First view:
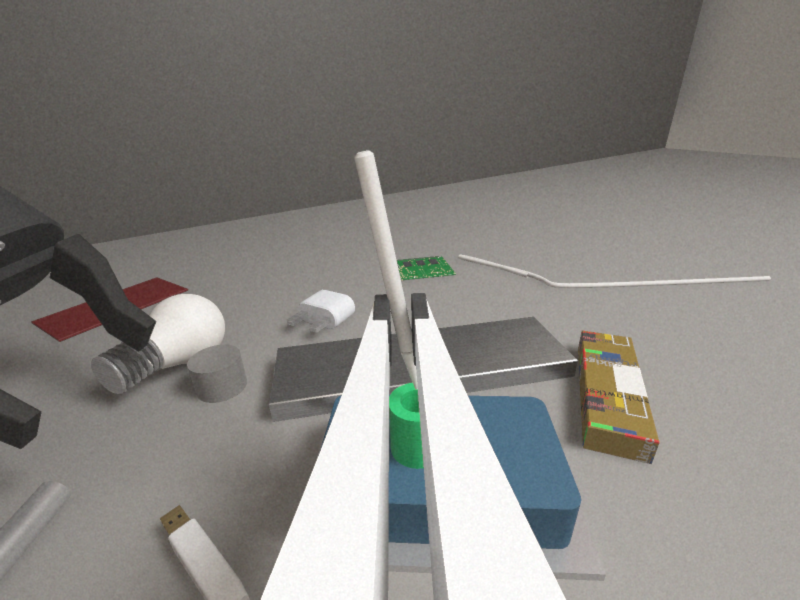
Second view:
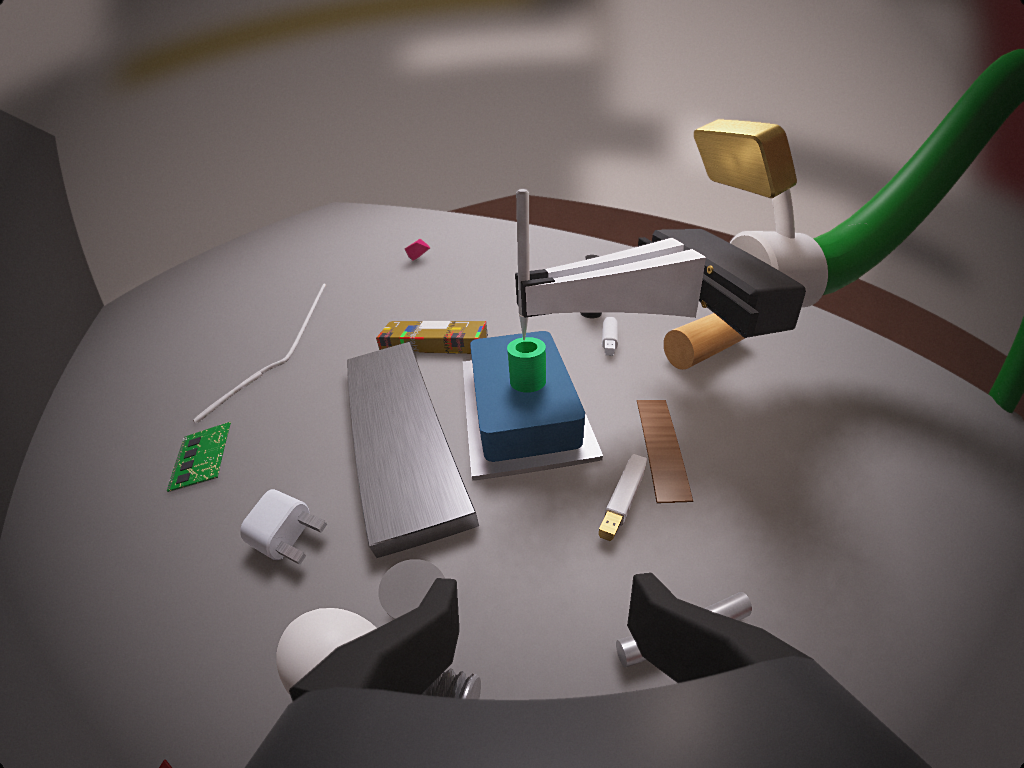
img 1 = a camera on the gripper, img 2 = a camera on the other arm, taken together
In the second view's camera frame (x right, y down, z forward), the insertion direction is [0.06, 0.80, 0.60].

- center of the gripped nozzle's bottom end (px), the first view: (416, 388)
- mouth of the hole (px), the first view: (416, 400)
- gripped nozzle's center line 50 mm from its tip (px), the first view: (390, 272)
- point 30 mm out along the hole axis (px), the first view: (416, 335)
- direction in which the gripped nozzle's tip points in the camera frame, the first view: [0.19, 0.87, 0.45]
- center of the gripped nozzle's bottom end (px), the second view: (524, 339)
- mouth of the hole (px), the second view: (526, 347)
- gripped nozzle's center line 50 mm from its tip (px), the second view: (523, 263)
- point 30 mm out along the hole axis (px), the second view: (523, 300)
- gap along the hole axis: 5 mm
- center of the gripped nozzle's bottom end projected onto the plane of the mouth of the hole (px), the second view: (524, 347)
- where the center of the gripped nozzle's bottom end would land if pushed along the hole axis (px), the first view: (416, 398)
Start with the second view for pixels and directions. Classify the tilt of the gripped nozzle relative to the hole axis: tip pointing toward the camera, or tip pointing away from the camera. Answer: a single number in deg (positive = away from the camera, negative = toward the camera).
9
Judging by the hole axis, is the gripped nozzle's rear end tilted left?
no
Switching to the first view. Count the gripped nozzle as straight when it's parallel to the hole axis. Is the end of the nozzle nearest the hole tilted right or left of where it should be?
right
